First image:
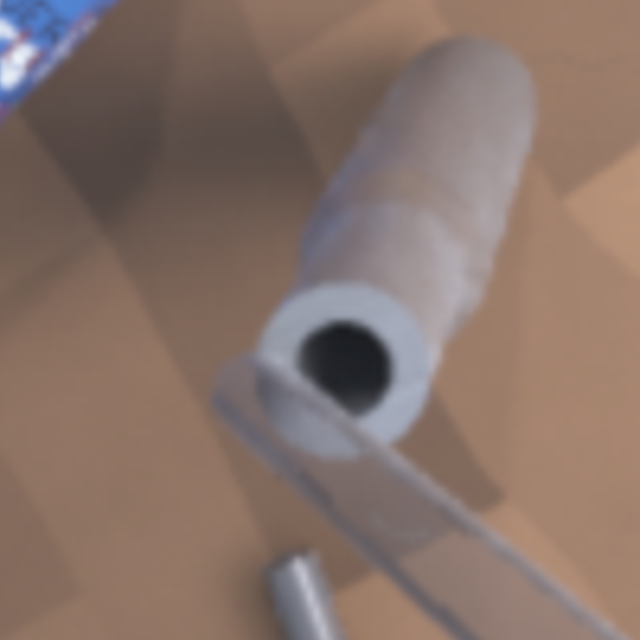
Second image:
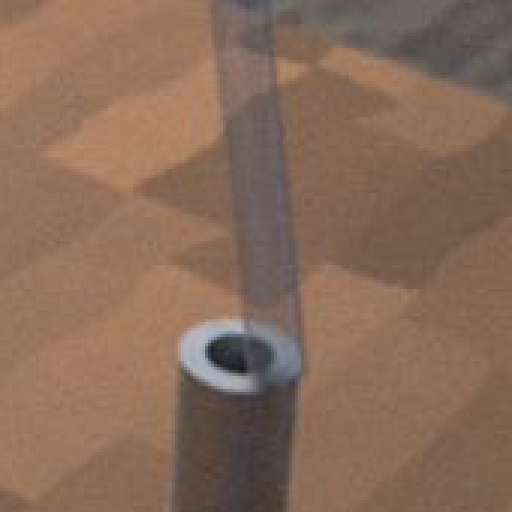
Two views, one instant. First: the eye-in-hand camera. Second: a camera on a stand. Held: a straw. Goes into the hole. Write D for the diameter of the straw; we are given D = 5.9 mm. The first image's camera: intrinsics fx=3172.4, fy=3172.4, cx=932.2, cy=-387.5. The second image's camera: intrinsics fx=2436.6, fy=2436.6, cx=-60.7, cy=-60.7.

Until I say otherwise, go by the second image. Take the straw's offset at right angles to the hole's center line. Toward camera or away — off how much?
4.8 mm toward the camera.
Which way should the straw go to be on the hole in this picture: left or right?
left
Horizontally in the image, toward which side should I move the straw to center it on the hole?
The left.
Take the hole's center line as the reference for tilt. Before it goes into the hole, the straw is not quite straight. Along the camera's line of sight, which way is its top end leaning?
Away from the camera
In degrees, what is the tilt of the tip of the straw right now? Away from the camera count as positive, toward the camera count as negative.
-19°
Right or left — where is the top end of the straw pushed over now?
It is pushed over to the left.
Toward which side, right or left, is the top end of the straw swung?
left
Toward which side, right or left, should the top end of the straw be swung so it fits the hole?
right
